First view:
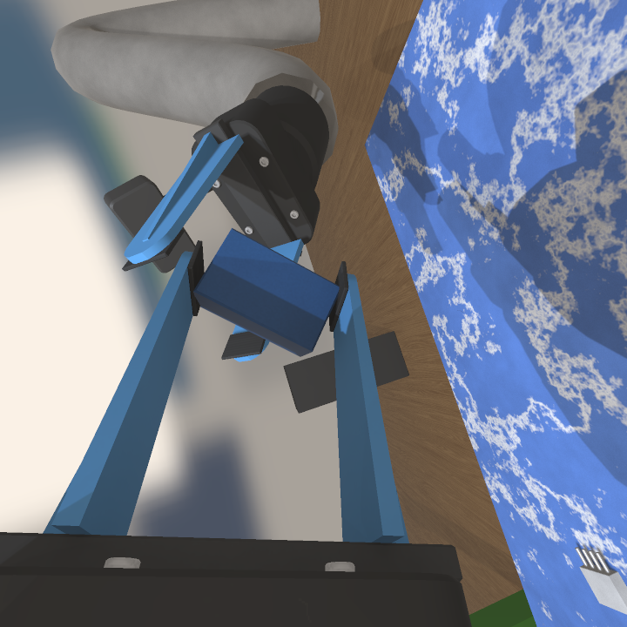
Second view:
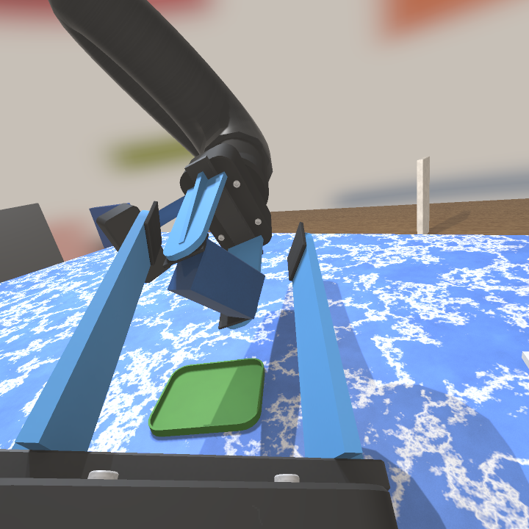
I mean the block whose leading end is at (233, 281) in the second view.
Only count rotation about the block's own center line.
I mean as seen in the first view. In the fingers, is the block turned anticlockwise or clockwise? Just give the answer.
Clockwise
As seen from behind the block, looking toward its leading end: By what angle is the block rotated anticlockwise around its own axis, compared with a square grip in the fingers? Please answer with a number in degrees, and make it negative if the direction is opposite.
-20
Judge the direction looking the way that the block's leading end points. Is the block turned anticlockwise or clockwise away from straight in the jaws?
Clockwise
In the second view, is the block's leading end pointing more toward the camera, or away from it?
Toward
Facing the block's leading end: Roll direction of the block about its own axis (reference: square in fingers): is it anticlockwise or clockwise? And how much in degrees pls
20° anticlockwise
